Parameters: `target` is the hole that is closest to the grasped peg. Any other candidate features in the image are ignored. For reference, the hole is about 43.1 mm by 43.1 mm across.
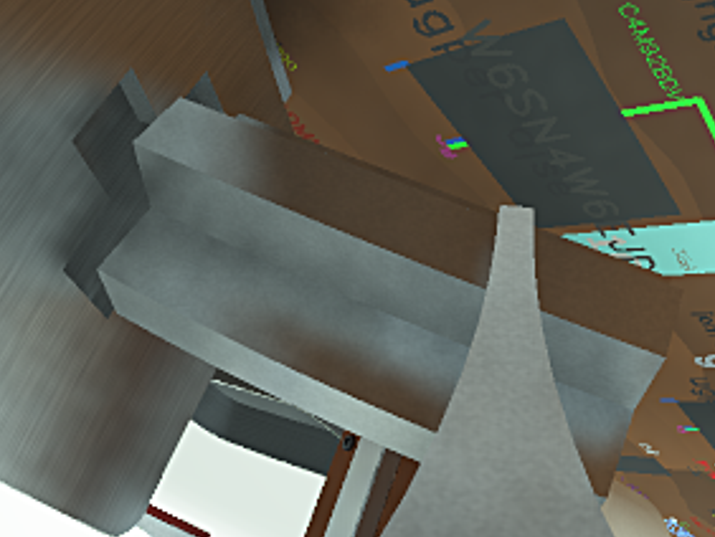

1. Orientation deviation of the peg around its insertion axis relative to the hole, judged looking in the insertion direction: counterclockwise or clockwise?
clockwise
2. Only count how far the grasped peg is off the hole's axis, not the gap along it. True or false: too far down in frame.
True
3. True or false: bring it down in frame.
False
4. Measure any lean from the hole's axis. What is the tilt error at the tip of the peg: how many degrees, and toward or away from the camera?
5° toward the camera
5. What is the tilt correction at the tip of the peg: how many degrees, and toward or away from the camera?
5° away from the camera
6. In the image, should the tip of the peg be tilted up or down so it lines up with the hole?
down
